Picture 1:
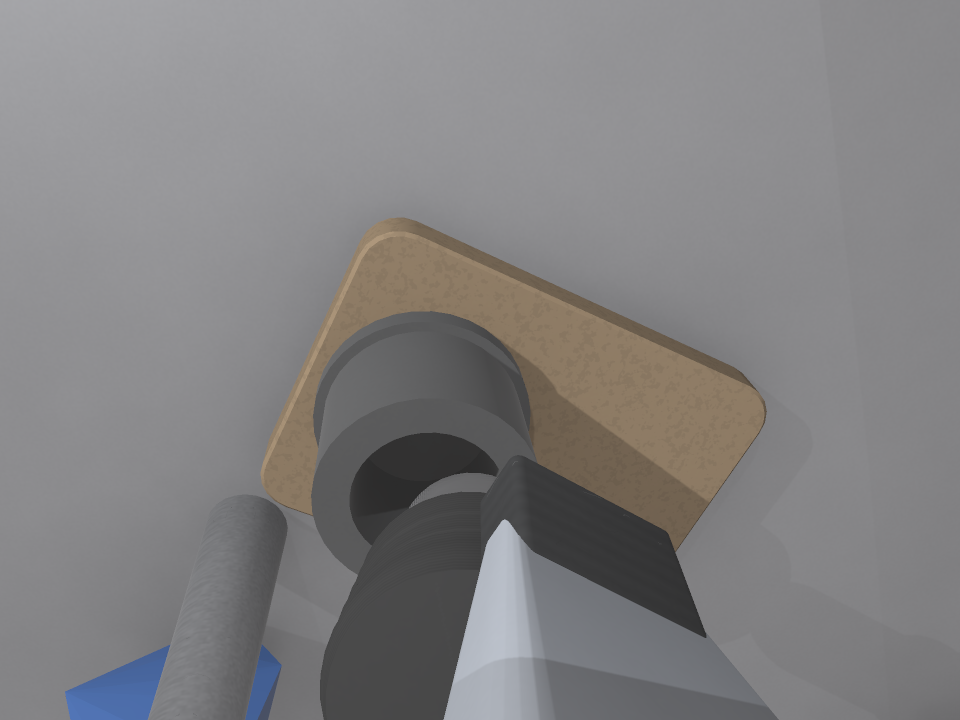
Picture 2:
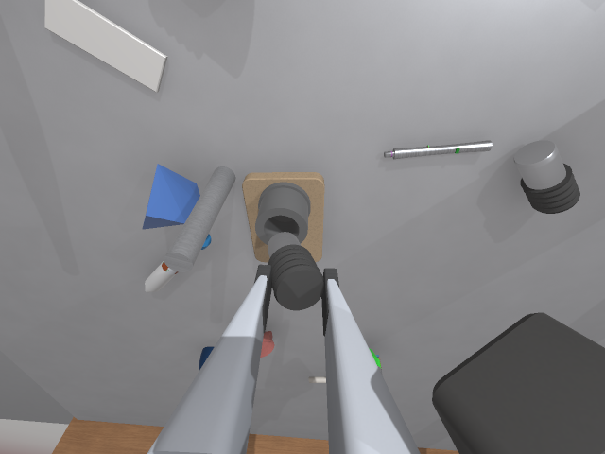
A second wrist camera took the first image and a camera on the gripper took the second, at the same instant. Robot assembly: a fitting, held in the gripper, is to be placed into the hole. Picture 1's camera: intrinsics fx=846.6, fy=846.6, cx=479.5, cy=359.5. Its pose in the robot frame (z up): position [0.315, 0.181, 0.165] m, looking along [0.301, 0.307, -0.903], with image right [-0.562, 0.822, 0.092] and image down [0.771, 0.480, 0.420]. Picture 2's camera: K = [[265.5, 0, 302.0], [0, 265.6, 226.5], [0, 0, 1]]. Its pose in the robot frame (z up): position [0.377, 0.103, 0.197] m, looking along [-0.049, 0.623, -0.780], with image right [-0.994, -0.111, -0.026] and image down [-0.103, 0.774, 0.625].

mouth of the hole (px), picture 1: (428, 500)
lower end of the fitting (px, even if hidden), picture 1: (471, 542)
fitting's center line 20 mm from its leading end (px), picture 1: (469, 585)
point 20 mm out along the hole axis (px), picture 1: (433, 577)
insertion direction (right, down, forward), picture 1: [-0.09, -0.42, 0.90]
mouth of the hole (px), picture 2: (281, 229)
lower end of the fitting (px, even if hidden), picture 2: (283, 245)
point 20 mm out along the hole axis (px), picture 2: (278, 248)
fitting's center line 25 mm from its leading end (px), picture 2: (290, 263)
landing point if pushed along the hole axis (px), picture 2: (284, 236)
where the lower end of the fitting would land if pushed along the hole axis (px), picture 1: (466, 505)

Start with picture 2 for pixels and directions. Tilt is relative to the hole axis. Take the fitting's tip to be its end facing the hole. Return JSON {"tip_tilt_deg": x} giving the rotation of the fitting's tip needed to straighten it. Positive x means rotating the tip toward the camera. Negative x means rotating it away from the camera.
{"tip_tilt_deg": 17}

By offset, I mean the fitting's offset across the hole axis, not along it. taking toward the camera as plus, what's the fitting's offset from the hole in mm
-6.1 mm

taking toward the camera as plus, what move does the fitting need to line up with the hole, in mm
+6.1 mm

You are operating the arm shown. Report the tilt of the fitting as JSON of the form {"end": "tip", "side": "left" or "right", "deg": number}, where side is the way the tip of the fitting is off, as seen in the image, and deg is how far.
{"end": "tip", "side": "left", "deg": 13}

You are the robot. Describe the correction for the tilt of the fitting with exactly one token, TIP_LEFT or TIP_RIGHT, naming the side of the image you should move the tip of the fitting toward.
TIP_RIGHT

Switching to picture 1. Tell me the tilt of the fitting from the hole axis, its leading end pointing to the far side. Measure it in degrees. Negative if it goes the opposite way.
21

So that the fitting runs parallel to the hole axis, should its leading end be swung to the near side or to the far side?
near side

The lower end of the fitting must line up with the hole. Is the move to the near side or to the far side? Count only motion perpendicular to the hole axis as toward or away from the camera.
near side
